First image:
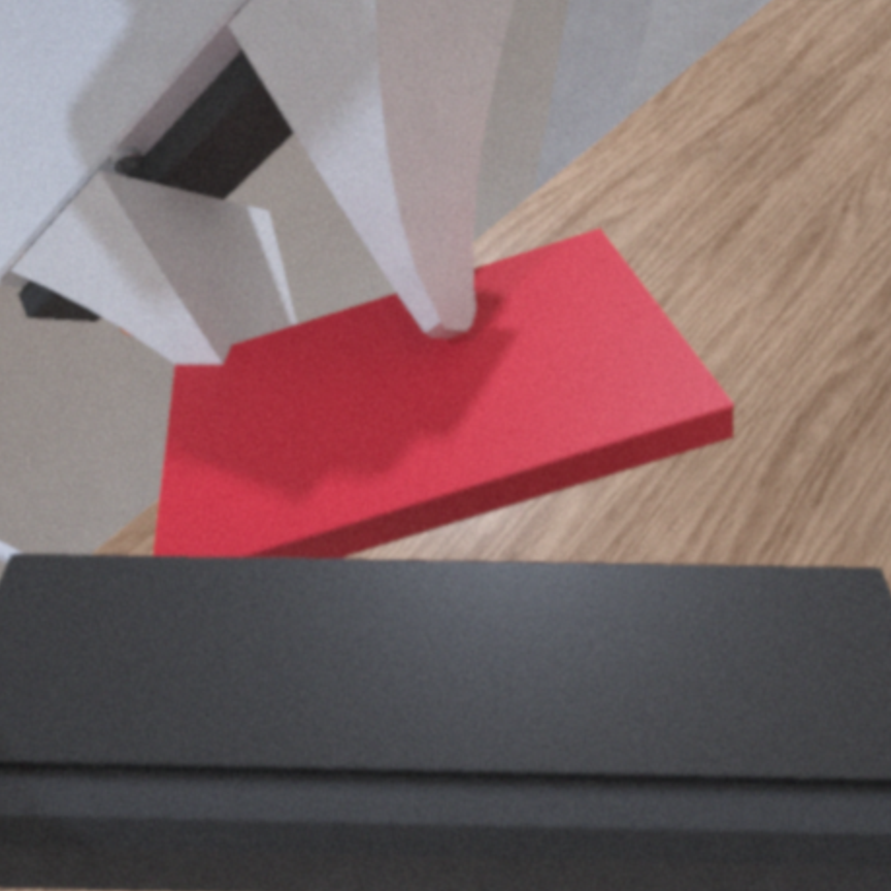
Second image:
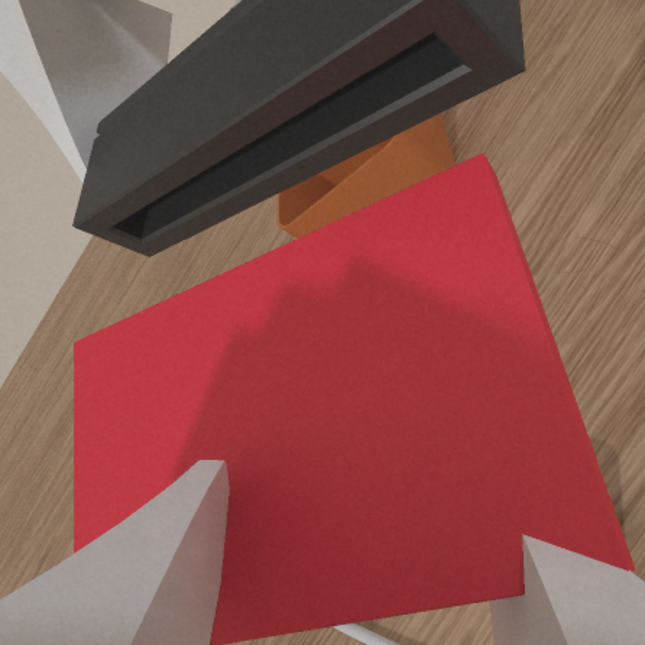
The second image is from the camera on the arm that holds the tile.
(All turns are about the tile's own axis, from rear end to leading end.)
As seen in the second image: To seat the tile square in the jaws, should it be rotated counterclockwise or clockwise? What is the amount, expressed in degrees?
28° clockwise

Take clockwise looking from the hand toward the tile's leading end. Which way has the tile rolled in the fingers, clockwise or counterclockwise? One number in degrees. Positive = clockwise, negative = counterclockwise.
-28

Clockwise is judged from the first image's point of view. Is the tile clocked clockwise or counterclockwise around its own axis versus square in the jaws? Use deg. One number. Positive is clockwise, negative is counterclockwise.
28

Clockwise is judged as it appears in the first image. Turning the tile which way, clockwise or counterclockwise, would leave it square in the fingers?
Counterclockwise
